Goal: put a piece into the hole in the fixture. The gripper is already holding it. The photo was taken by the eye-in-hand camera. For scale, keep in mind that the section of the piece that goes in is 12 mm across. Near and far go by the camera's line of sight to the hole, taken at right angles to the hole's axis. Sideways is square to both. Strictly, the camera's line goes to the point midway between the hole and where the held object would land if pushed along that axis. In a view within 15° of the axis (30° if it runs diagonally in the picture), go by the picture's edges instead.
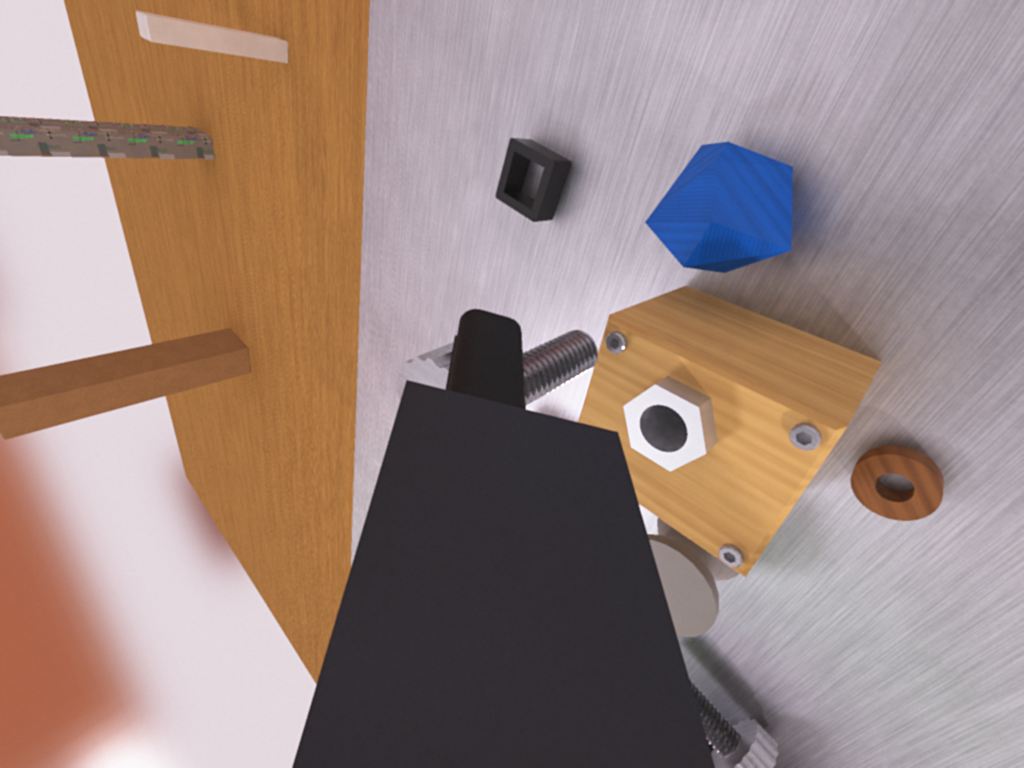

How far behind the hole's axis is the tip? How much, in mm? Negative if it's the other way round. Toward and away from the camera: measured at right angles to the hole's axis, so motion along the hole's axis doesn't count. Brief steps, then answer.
Tip at (581, 349), hole at (662, 428)
Gap along the axis ≈ 0.5 mm
Pushed straight in, it lands at (582, 349)
Its miss has a component of 26.2 px away from the viewer
Scale that way ≈ 3.14 px/mm
Offset = 26.2 / 3.14 = 8.3 mm
So: 8.3
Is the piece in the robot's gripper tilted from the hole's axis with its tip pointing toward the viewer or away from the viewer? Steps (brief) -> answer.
Tip at (581, 349)
20 mm back along its center line: (531, 375)
If it were straight, that would be at (533, 370)
The difference has a component of 3.9 px away from the viewer
At about 2.97 px/mm, that's 3.9 / 2.97 = 1.3 mm
Its tail end leans asin(1.3 / 20) = 4° that way, so its tip points toward the viewer
So: Toward
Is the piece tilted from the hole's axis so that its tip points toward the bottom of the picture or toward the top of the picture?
Up
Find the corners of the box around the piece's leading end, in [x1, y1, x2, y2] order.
[564, 329, 598, 369]
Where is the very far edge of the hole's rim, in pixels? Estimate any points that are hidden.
(643, 437)
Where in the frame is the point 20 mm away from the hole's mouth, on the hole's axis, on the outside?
(621, 461)
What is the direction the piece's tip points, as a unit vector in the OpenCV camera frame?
[0.69, -0.35, 0.63]
